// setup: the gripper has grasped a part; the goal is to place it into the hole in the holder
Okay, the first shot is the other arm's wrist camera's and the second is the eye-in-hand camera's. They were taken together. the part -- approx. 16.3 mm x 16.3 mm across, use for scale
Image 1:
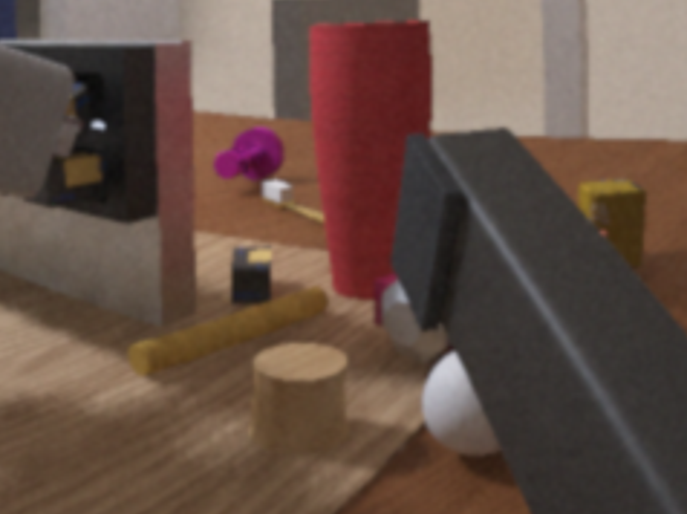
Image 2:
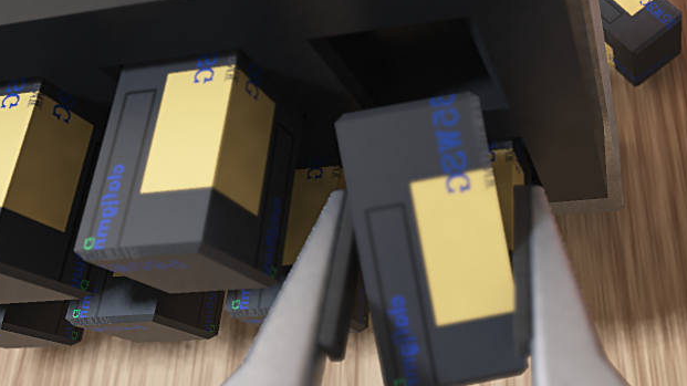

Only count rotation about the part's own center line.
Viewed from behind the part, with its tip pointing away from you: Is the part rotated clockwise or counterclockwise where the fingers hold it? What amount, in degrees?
Clockwise, 3 degrees
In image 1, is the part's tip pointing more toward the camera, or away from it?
Away
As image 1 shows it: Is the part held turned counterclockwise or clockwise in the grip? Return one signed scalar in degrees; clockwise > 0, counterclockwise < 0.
3
